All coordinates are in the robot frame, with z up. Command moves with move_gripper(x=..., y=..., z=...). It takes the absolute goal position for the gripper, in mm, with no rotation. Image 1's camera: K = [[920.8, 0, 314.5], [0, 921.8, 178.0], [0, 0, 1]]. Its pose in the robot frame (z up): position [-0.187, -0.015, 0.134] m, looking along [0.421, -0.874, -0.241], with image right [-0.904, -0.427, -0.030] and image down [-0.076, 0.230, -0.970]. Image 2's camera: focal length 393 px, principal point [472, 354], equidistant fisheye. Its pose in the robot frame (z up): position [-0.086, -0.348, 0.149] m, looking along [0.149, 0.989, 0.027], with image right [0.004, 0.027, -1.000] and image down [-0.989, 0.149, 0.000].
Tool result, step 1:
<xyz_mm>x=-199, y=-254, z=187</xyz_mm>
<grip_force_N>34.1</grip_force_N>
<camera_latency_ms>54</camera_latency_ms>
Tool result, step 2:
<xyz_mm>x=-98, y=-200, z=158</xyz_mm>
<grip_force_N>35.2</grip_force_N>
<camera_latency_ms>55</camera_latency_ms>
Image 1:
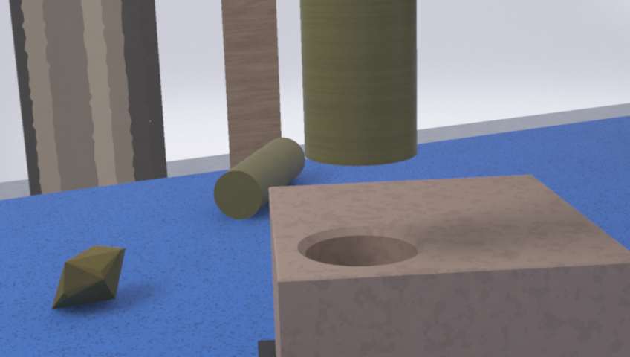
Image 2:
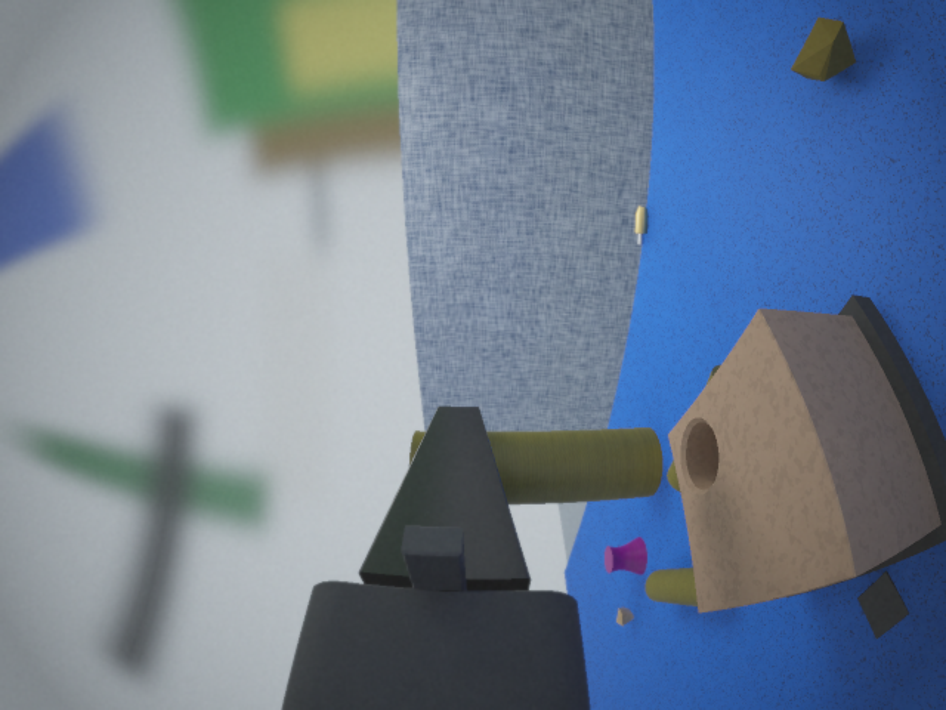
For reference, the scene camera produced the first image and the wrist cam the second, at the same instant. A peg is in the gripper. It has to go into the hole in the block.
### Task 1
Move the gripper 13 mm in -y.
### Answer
move_gripper(x=-98, y=-213, z=158)
